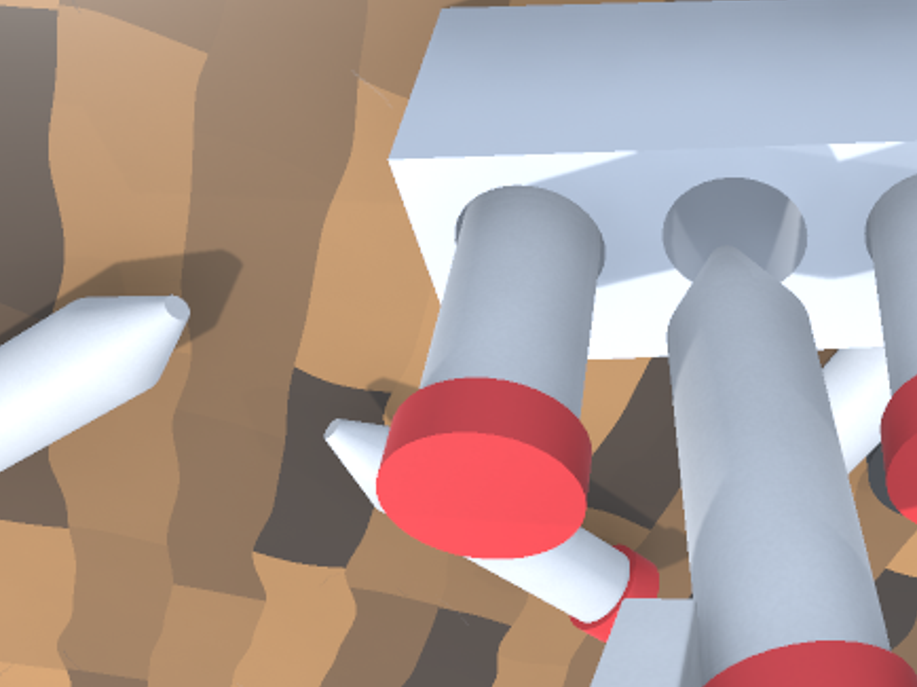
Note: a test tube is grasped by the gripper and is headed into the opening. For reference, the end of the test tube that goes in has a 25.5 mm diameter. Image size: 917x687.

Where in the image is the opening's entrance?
(735, 238)
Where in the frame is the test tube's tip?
(726, 259)
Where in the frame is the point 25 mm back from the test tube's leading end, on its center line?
(740, 342)
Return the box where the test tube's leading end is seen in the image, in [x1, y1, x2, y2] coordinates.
[709, 245, 742, 273]
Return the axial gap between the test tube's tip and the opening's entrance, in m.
0.0019
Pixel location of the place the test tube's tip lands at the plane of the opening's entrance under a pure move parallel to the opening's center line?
(726, 253)
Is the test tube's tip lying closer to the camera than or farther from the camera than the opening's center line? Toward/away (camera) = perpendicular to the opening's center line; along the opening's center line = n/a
farther
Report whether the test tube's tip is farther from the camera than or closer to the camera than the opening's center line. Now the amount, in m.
0.0035 m farther
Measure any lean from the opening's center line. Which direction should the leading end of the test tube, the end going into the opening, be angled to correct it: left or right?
right
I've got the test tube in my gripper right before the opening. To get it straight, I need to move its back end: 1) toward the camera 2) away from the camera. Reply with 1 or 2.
2
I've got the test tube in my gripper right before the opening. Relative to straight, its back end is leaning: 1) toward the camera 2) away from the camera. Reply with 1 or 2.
1
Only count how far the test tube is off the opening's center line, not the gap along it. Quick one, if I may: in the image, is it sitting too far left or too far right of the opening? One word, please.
left
